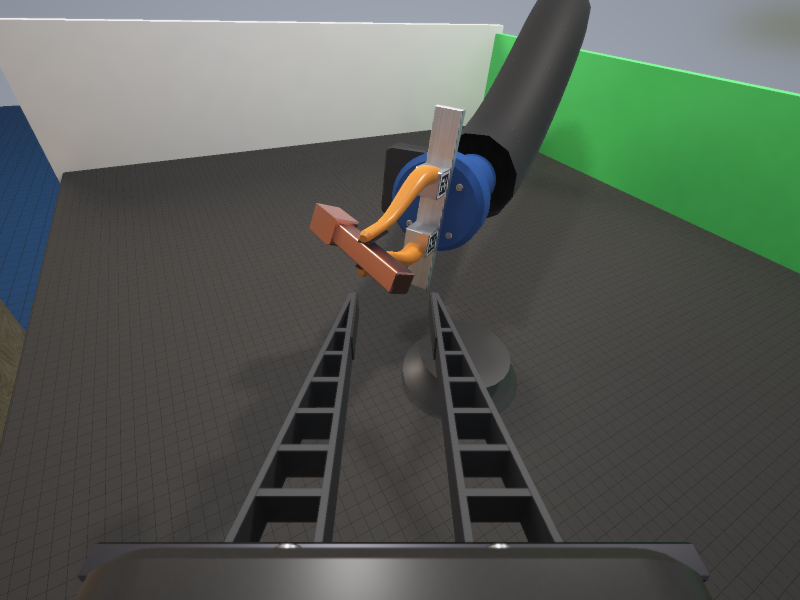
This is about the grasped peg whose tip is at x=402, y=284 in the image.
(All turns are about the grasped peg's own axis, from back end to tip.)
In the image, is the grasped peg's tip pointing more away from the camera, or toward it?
Toward
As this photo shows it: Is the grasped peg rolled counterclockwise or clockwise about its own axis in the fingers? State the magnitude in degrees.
Clockwise, 15 degrees
